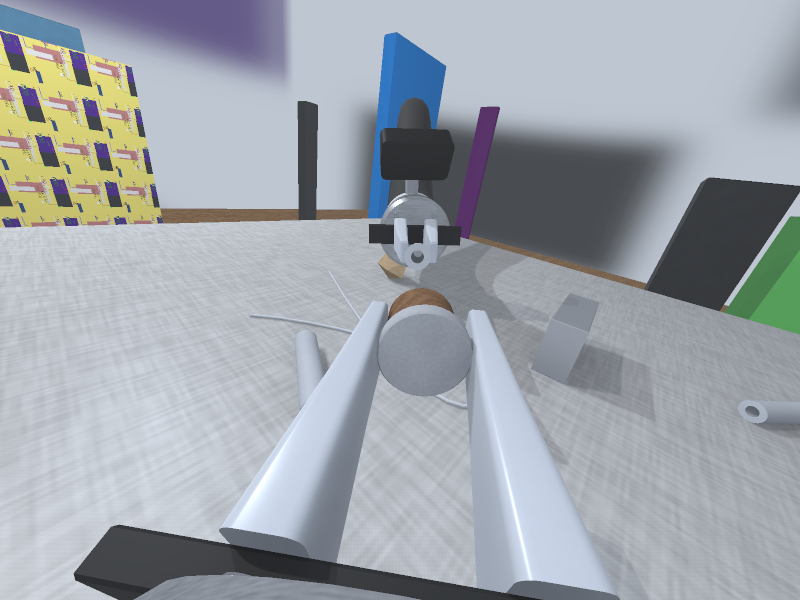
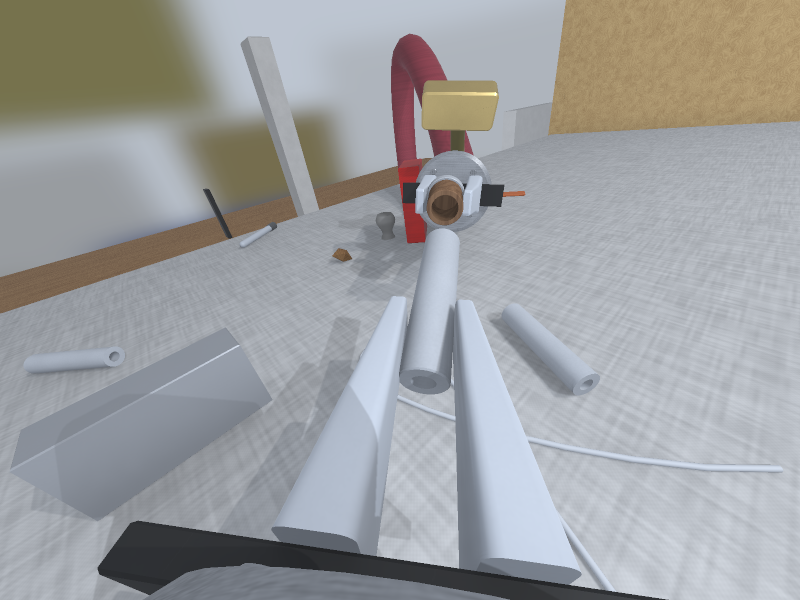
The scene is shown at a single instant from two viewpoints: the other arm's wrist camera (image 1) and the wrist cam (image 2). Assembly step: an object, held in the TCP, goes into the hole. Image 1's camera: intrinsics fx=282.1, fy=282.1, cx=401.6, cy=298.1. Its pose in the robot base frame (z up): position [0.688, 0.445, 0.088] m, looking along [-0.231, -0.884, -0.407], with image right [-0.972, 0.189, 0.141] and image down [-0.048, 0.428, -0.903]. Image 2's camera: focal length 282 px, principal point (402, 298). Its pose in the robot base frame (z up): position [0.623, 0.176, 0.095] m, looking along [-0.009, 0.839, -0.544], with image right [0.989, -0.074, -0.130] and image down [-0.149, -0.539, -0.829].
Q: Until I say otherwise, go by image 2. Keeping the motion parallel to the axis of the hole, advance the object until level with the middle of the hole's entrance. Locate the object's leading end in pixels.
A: (445, 192)

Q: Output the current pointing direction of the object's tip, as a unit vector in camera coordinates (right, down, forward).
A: [0.18, -0.72, 0.67]

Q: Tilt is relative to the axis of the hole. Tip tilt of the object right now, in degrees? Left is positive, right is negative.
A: -2.6°

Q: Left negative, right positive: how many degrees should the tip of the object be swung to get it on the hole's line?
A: -2.6°

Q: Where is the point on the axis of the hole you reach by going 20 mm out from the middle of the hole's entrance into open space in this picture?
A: (444, 221)

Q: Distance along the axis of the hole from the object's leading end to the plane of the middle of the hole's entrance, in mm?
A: 67 mm

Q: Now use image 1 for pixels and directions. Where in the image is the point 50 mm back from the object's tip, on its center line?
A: (417, 253)

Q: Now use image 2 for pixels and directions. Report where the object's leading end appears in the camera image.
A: (442, 243)

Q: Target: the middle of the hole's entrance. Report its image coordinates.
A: (444, 208)

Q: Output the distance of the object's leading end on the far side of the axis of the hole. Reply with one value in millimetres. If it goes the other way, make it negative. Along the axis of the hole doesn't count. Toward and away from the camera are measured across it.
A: -10

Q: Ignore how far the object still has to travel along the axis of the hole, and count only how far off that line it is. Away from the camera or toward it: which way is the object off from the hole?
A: toward

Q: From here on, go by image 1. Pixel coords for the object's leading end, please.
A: (417, 256)

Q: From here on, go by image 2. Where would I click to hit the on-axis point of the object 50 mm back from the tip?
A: (430, 333)

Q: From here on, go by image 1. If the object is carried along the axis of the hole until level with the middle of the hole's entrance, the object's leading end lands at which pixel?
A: (423, 292)

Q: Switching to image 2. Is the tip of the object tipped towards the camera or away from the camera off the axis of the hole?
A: towards

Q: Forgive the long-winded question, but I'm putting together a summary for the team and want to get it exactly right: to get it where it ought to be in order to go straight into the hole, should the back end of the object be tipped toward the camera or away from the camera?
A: Toward

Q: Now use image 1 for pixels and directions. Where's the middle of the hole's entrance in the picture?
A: (420, 318)

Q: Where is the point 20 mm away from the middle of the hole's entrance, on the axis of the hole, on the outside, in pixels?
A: (418, 300)

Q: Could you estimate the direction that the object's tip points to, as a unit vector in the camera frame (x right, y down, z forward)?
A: [-0.06, 0.20, -0.98]

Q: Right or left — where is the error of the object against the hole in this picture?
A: Right

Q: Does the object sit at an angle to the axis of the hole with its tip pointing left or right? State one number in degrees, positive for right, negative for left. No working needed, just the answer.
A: -1.2

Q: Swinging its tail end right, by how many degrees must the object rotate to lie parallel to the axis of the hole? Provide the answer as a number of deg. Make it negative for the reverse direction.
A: -1.2
